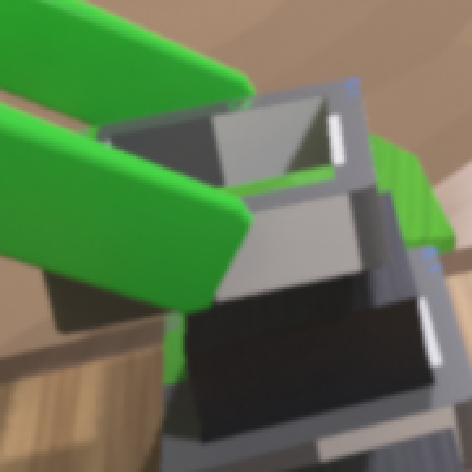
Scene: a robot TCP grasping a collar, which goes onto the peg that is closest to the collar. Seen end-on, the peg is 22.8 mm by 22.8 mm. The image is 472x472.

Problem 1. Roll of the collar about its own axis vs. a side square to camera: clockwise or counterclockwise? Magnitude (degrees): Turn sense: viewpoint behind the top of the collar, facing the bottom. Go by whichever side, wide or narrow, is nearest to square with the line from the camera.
6° clockwise

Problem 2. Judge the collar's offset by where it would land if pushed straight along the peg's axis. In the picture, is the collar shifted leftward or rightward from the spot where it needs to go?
It's shifted leftward.

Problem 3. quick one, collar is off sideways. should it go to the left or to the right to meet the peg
to the right

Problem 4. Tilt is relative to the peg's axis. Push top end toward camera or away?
toward

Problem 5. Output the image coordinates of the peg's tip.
(295, 264)

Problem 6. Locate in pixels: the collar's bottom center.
(230, 230)

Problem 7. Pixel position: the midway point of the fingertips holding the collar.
(234, 188)

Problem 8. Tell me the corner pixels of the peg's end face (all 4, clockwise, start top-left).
(184, 236), (390, 190), (418, 296), (182, 353)

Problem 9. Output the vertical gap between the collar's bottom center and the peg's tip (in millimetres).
5.0

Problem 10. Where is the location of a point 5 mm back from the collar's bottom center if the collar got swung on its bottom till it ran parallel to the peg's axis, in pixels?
(221, 188)

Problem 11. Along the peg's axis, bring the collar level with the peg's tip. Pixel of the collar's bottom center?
(239, 272)
